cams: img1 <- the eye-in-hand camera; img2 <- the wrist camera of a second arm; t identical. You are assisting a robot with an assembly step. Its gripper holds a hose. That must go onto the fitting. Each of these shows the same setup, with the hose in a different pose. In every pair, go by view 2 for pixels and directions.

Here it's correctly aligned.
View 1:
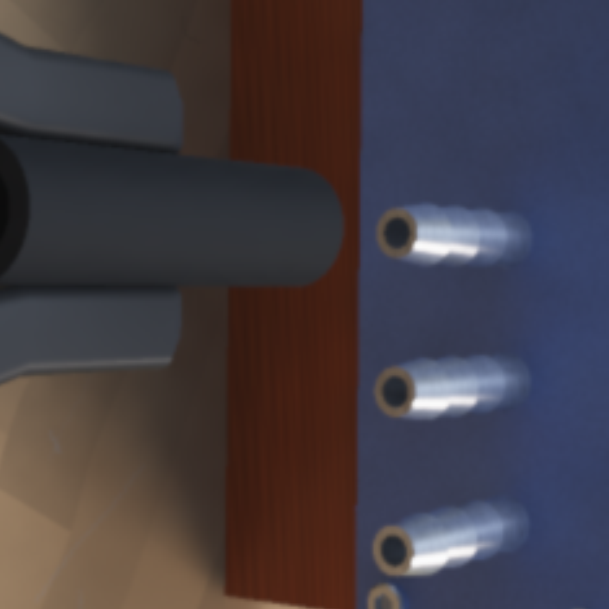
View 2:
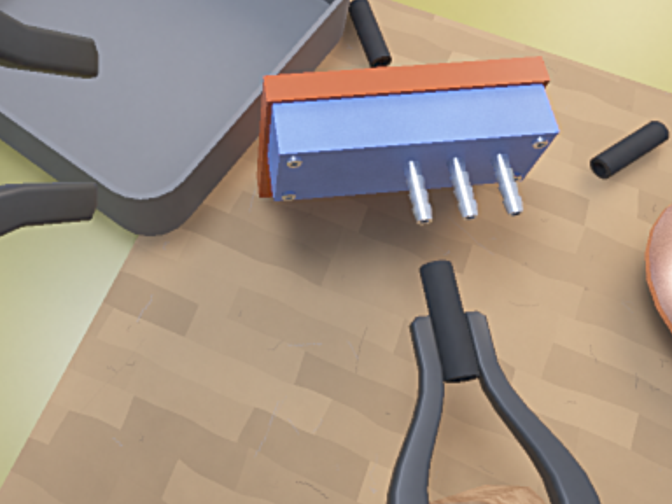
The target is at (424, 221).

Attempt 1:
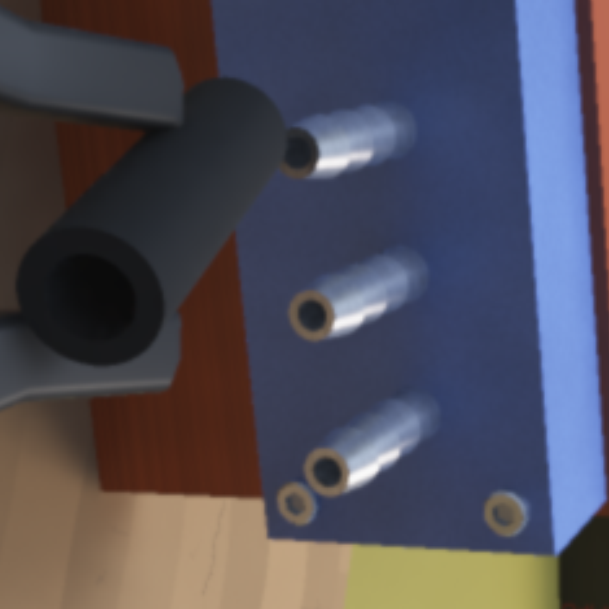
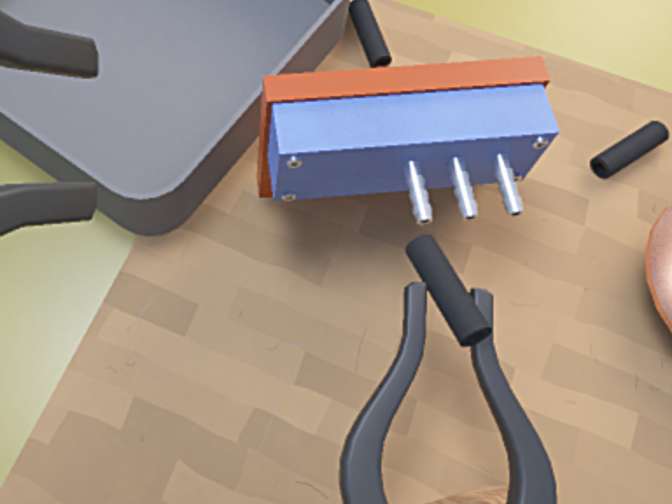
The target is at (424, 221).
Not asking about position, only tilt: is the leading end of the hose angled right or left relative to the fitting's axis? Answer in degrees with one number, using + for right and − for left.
-16

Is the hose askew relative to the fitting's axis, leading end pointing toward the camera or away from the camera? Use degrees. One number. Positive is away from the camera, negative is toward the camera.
8

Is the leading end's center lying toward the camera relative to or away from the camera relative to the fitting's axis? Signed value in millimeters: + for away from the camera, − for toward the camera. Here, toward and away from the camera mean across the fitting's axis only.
2.2

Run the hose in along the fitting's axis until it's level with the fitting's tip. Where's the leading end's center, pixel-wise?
(414, 225)

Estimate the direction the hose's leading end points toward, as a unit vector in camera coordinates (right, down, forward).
[-0.32, -0.71, 0.63]

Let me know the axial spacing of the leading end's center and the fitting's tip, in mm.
7.3

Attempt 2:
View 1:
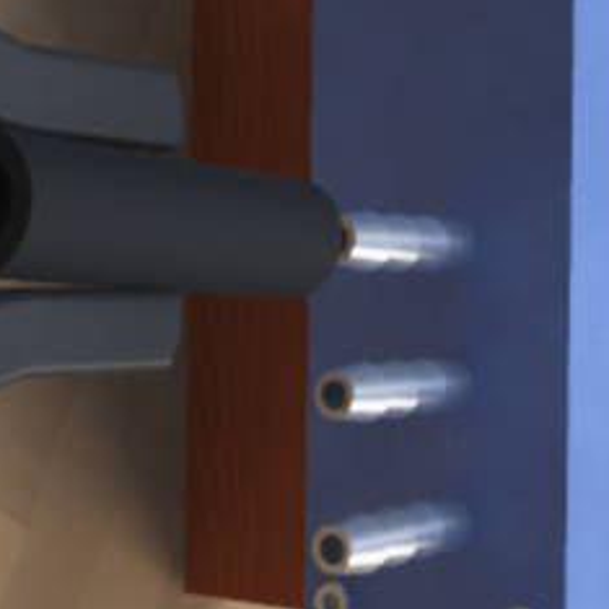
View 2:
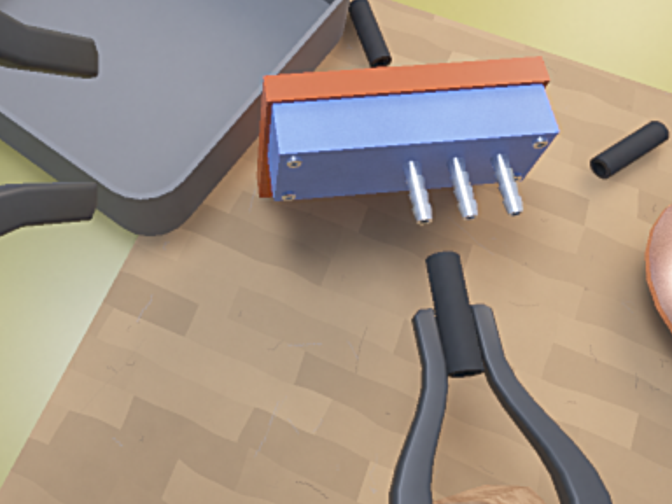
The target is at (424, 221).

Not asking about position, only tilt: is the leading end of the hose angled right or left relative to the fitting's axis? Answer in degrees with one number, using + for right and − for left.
2

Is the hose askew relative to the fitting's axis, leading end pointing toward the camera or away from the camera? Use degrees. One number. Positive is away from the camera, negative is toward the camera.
1

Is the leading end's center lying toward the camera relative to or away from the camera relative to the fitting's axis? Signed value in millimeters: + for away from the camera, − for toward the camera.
-7.4

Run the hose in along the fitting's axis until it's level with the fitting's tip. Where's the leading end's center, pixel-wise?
(431, 212)

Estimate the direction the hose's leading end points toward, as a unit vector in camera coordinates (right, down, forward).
[-0.05, -0.87, 0.49]

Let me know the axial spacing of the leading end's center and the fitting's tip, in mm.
17.1

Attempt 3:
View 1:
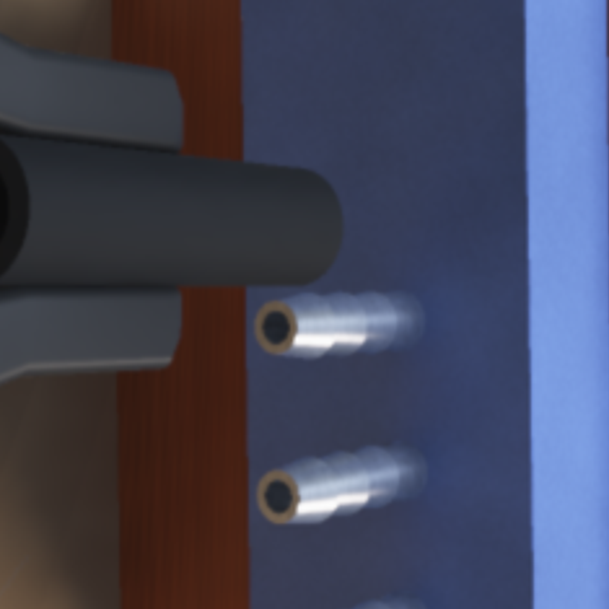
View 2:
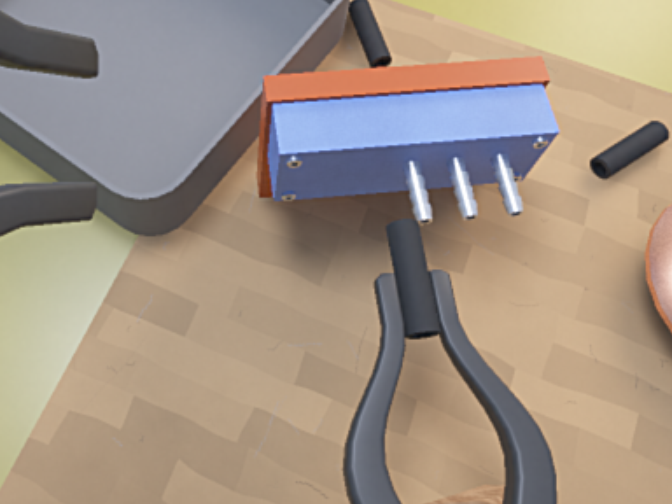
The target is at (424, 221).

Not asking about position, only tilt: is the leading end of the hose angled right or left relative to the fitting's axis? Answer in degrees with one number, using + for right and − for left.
1

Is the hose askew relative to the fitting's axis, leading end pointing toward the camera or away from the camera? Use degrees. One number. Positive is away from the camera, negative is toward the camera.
-2

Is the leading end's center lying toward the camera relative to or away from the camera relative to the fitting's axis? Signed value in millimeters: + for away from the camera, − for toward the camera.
-7.4

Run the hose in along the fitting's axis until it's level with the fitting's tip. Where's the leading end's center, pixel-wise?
(400, 218)

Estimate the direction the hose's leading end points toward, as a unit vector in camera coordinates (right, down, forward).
[-0.08, -0.89, 0.45]

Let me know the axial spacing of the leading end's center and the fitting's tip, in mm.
2.5

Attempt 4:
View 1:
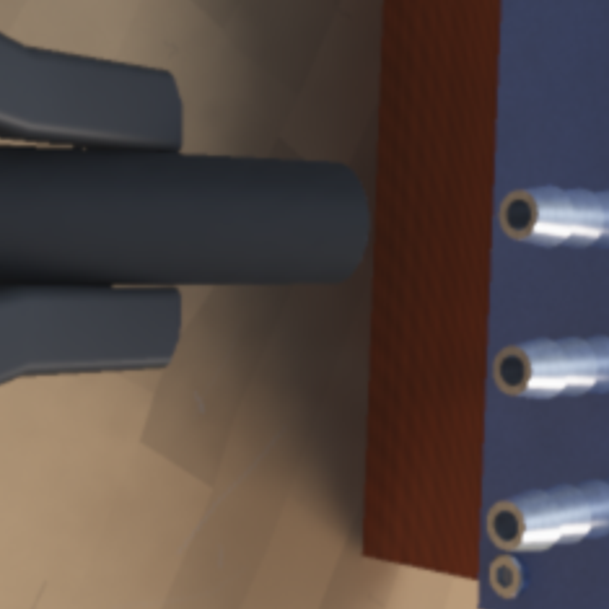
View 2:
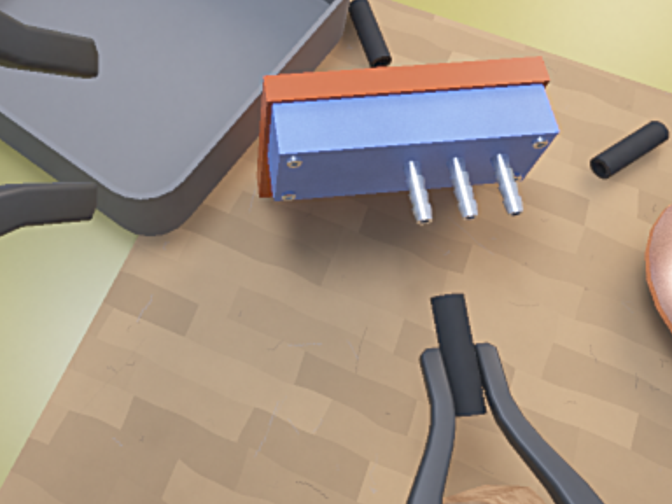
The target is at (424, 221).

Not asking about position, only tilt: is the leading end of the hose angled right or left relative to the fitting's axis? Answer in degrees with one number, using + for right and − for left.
3

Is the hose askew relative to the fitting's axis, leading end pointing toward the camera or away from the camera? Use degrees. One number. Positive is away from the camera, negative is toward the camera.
-12

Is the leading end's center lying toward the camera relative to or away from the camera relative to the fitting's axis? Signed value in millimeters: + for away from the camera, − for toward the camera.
1.2

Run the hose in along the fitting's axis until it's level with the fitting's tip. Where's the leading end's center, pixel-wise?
(429, 221)

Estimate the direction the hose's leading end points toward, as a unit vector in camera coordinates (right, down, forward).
[-0.11, -0.95, 0.29]

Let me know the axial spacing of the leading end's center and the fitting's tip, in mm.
27.9
